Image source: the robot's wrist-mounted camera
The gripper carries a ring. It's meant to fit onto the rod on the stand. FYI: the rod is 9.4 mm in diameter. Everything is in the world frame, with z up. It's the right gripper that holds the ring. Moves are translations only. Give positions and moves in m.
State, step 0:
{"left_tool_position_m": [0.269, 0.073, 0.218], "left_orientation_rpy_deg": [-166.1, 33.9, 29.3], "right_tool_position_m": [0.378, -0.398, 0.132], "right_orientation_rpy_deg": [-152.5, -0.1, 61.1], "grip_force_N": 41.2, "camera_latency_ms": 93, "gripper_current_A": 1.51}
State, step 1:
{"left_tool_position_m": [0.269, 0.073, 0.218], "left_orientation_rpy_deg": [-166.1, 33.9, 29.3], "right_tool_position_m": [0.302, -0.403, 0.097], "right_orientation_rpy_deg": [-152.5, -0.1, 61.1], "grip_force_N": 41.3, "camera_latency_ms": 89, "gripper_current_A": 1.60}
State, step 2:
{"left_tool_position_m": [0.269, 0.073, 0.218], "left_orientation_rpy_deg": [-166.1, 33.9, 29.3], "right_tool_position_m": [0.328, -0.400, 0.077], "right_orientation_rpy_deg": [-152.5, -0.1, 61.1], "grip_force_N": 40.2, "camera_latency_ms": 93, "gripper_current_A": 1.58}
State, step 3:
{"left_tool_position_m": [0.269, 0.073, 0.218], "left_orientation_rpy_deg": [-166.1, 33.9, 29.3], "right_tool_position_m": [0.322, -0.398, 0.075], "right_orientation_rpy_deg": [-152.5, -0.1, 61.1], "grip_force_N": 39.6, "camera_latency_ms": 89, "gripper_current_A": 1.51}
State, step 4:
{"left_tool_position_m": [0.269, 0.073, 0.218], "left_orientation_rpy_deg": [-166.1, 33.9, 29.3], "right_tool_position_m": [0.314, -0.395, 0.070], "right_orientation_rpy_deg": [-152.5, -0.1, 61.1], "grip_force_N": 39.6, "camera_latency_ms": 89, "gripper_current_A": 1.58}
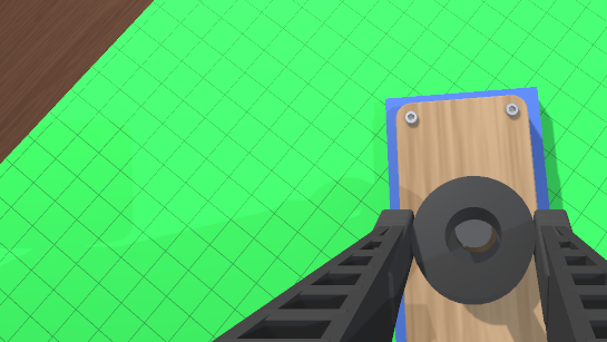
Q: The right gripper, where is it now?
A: [0.314, -0.395, 0.070]
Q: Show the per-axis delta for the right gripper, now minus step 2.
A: [-0.014, 0.005, -0.007]
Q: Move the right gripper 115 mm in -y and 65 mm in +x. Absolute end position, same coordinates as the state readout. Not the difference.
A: [0.379, -0.510, 0.070]
